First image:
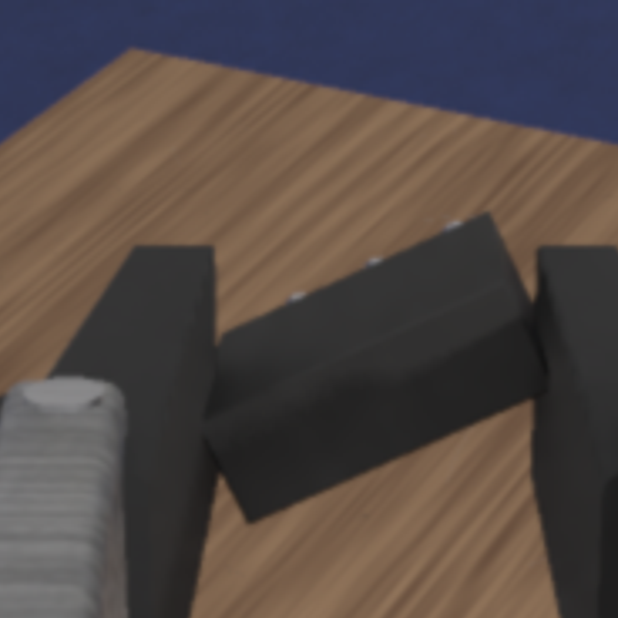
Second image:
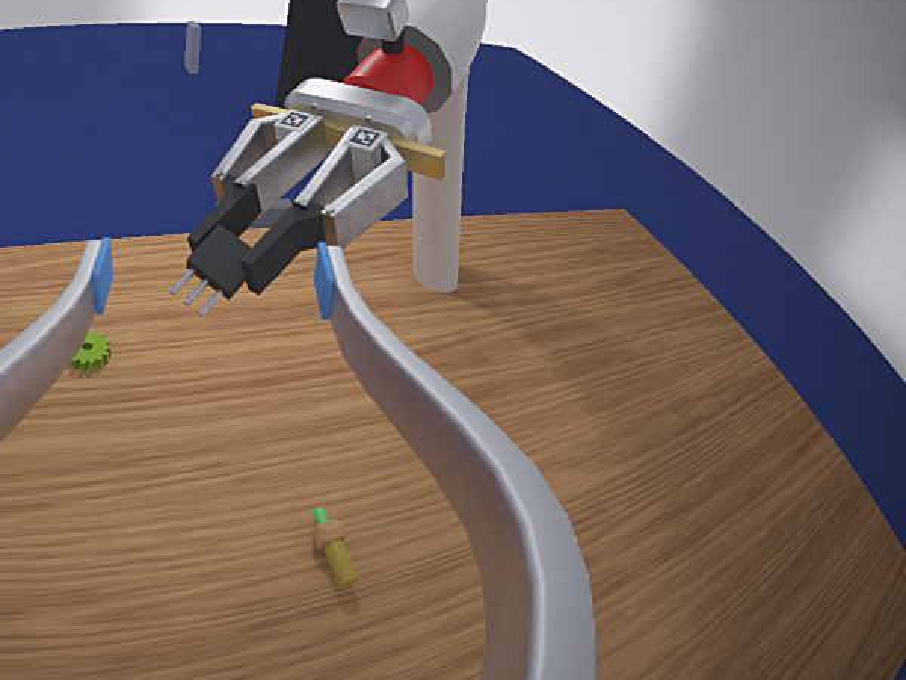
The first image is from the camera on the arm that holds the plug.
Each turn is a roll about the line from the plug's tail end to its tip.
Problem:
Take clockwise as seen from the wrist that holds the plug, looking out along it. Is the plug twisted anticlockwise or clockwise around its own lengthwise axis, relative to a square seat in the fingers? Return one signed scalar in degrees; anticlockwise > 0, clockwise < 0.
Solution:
26

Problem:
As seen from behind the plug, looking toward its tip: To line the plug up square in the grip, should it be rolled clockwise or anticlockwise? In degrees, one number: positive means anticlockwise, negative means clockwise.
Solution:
-26

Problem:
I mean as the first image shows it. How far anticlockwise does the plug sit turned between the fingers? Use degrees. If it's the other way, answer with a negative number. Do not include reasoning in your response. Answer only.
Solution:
26
